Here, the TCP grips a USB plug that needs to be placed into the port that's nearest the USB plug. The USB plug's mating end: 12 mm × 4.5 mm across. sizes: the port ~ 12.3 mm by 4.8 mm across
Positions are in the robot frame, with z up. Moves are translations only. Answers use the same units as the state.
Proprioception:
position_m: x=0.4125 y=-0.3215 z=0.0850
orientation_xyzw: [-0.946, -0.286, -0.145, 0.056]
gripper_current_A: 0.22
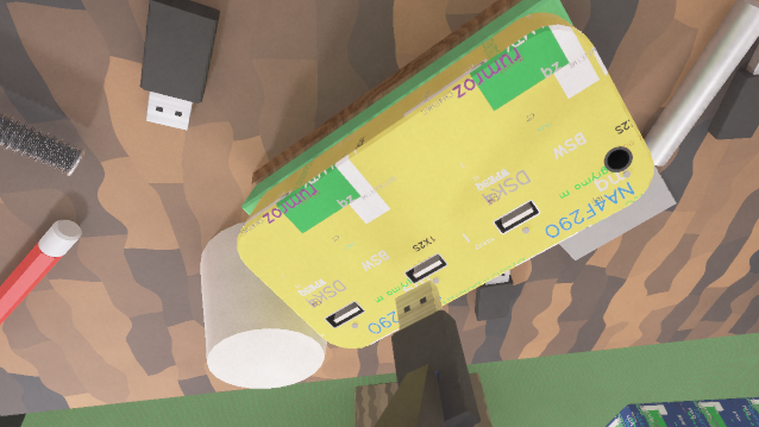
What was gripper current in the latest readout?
0.22 A
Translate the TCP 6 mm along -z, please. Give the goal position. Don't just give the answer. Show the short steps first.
Now at x=0.4125 y=-0.3215 z=0.0850
Move by x=0.0000 y=0.0000 z=-0.0060
x: 0.4125 + 0.0000 = 0.4125
y: -0.3215 + 0.0000 = -0.3215
z: 0.0850 - 0.0060 = 0.0790
So: x=0.4125 y=-0.3215 z=0.0790
